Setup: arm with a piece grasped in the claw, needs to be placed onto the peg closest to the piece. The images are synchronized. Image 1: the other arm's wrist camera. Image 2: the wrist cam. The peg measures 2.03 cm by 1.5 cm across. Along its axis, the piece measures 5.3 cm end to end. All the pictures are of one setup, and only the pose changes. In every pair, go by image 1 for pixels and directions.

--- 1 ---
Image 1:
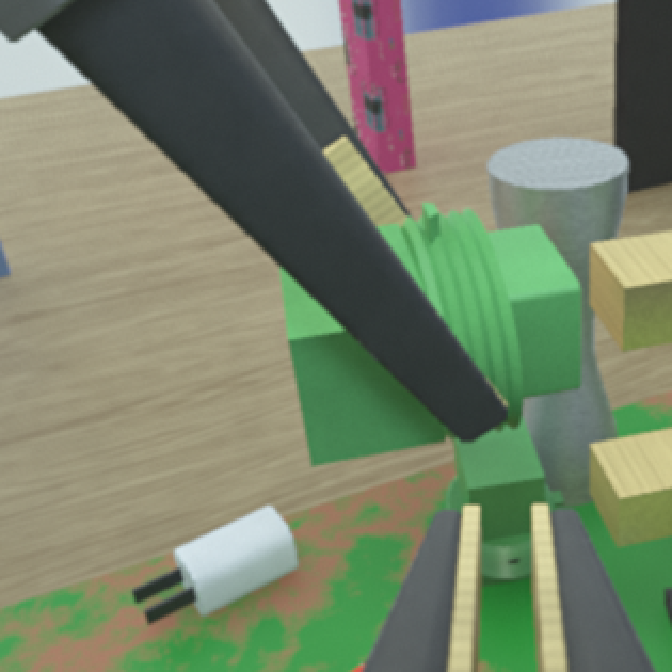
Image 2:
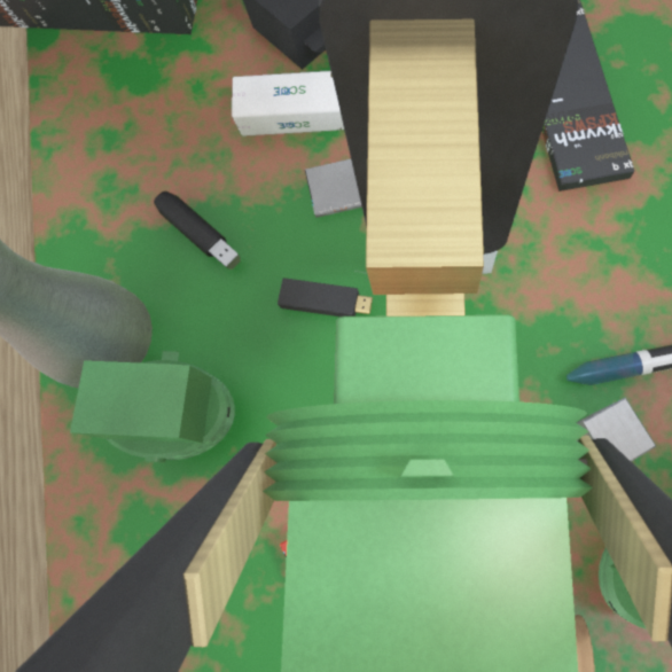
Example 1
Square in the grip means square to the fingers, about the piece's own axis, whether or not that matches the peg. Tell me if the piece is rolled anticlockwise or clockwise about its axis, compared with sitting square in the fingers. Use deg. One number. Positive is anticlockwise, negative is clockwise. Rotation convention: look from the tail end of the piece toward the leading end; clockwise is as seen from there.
0.0
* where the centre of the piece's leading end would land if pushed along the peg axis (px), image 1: [606, 296]
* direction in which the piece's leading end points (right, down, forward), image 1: [0.97, -0.16, 0.19]

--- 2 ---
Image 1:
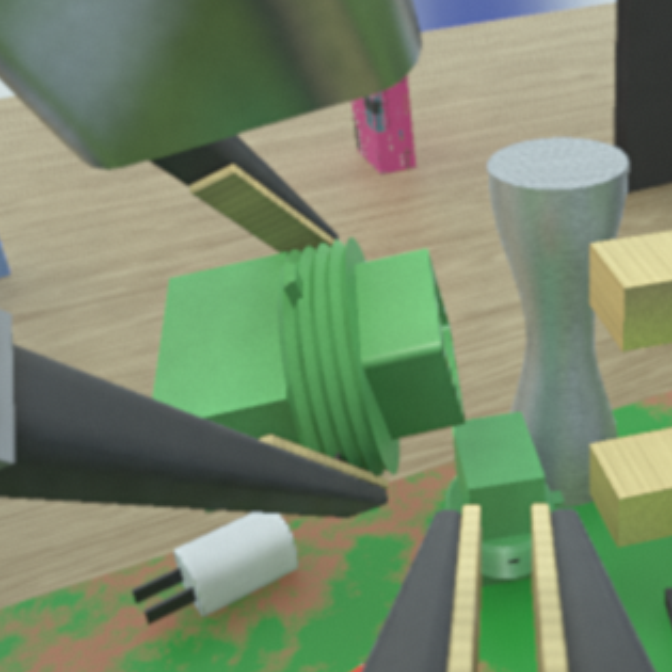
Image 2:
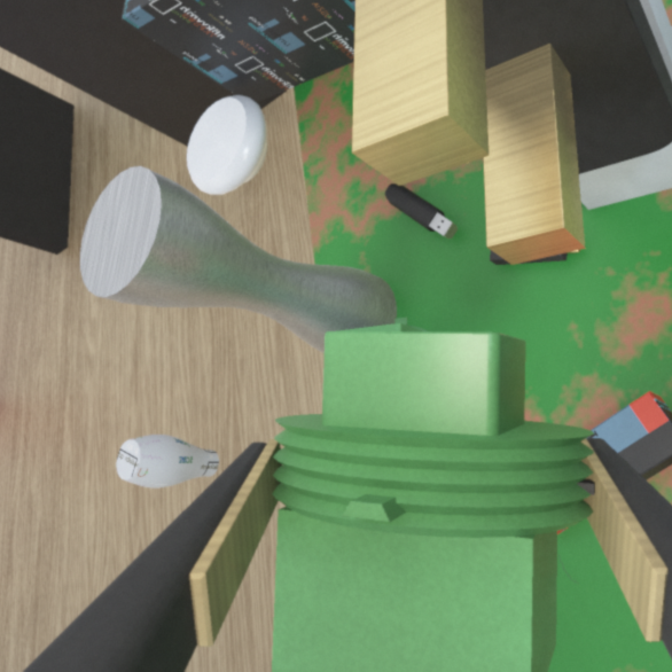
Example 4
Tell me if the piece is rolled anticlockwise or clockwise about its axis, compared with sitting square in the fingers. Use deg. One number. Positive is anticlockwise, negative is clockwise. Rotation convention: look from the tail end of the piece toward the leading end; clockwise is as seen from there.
19.2
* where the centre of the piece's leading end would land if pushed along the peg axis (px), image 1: [605, 308]
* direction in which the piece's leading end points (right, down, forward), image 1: [0.98, -0.22, -0.01]

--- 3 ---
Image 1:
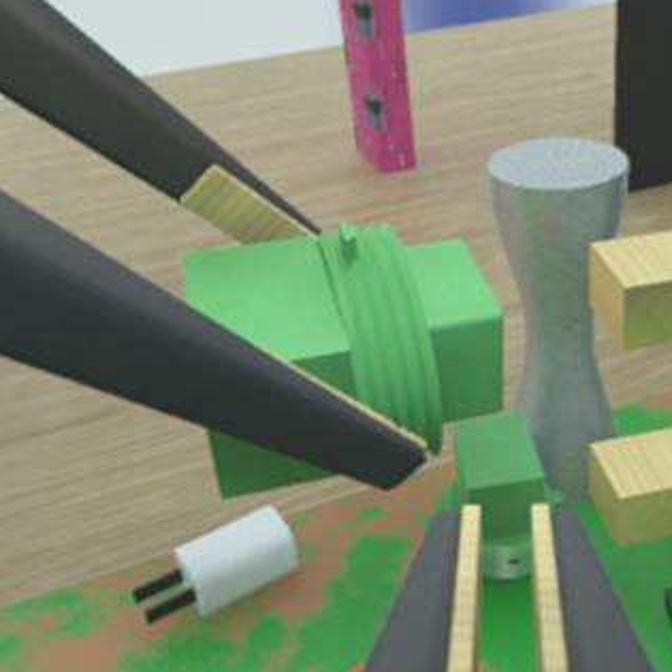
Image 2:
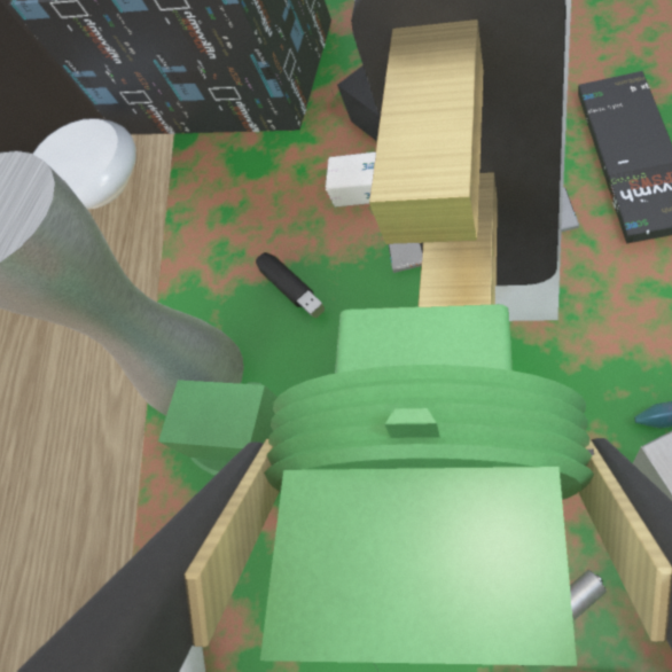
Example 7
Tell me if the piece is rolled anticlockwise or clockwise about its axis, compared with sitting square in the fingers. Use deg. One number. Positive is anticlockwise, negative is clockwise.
4.9
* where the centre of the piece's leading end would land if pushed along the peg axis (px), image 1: [610, 301]
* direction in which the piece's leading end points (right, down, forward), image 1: [0.95, -0.17, 0.25]
